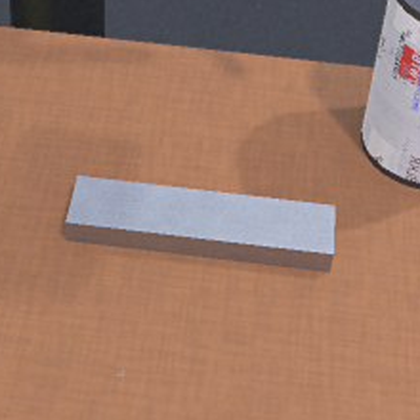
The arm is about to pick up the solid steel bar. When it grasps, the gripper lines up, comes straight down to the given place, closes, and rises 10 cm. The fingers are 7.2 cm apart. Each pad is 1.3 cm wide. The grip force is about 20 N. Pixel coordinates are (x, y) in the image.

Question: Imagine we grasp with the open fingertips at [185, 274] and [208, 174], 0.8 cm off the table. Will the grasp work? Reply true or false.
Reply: true
